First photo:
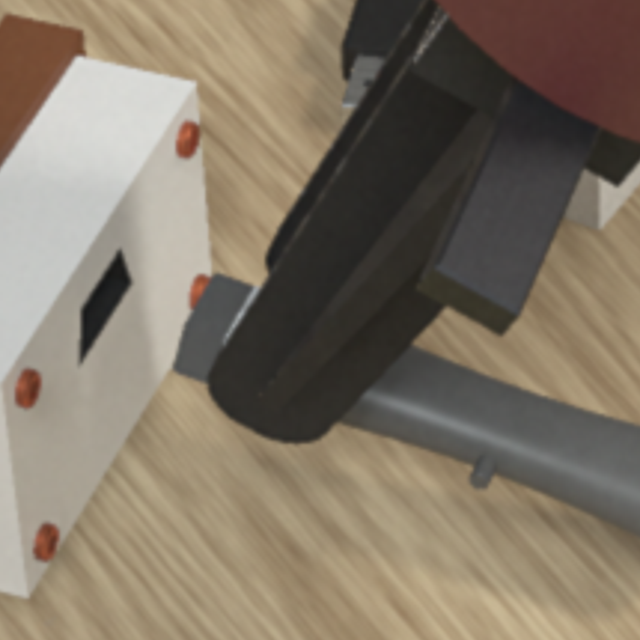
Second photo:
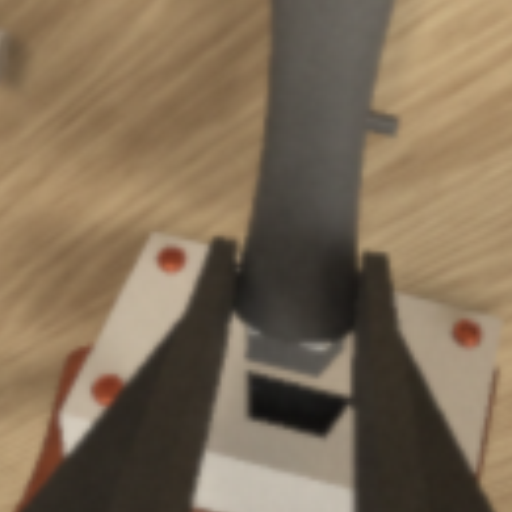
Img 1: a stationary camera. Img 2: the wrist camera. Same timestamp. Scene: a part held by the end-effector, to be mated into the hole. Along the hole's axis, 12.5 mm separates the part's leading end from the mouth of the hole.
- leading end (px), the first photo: (195, 316)
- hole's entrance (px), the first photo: (103, 301)
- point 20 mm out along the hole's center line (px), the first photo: (243, 334)
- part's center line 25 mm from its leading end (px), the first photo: (372, 381)
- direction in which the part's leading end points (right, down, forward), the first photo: [-0.93, -0.35, 0.08]
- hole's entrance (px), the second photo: (293, 405)
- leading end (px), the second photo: (288, 355)
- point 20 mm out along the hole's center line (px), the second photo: (301, 329)
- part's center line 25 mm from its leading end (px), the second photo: (304, 222)
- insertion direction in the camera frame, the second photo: [-0.12, 0.73, 0.67]
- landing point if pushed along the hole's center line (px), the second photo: (283, 401)
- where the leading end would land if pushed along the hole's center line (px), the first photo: (108, 295)

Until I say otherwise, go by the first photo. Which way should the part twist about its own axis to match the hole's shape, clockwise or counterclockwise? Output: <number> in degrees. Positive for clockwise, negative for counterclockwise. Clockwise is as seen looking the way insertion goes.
-1

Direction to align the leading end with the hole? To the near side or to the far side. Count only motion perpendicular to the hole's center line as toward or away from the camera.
near side

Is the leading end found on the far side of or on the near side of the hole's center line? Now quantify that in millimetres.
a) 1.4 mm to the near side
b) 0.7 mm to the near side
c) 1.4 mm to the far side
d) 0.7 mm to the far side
c

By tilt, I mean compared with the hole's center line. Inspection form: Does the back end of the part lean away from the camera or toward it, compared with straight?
The back end leans 9° away from the camera.

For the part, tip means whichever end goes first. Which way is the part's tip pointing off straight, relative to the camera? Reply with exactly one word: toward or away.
toward

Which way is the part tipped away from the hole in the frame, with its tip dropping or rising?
rising

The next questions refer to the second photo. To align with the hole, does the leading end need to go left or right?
right
